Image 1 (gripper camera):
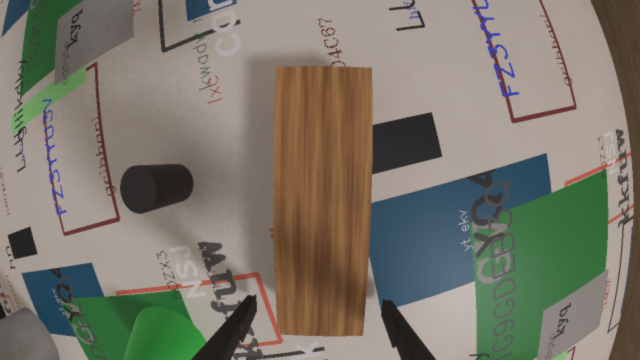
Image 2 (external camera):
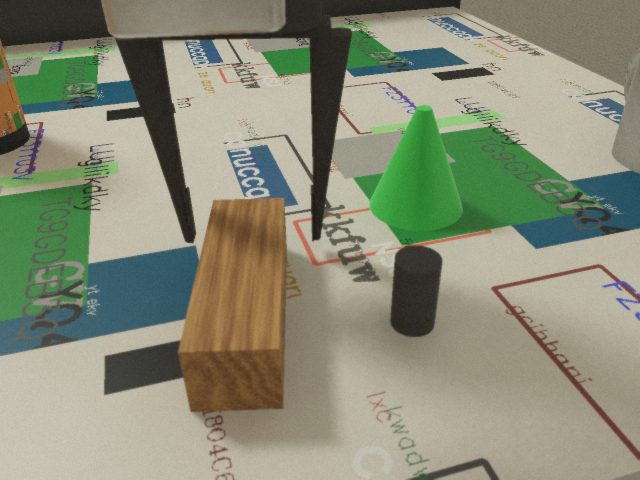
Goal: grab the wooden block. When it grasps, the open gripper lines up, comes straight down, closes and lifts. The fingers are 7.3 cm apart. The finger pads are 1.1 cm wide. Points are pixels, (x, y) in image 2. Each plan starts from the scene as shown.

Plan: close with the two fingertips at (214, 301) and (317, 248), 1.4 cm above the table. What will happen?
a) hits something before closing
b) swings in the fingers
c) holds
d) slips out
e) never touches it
a

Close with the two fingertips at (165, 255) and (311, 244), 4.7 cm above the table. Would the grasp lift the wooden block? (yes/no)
no

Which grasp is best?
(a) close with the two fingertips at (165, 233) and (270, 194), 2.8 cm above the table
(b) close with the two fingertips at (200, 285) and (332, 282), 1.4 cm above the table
(b)
